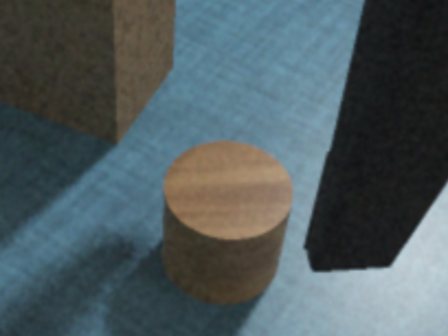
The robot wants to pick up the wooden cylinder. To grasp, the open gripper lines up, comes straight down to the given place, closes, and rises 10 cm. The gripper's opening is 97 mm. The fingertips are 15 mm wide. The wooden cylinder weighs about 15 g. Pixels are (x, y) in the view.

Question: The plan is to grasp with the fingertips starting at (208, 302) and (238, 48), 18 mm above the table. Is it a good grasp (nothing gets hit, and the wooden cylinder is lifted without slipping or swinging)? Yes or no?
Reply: Yes
